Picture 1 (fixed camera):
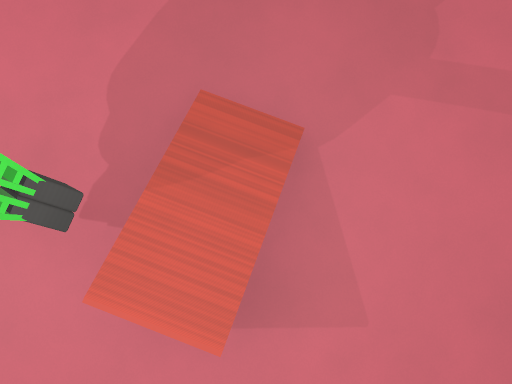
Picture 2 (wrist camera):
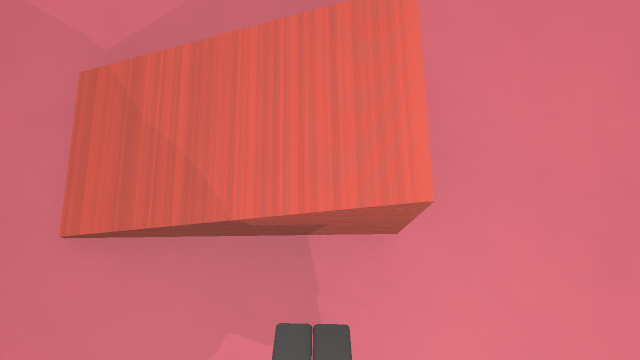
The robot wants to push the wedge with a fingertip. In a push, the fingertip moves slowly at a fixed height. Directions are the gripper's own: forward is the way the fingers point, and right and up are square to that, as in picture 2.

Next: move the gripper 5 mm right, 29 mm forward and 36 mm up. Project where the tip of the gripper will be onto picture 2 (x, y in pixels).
(333, 186)

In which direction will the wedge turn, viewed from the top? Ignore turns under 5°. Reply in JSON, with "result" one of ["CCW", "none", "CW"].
{"result": "CCW"}
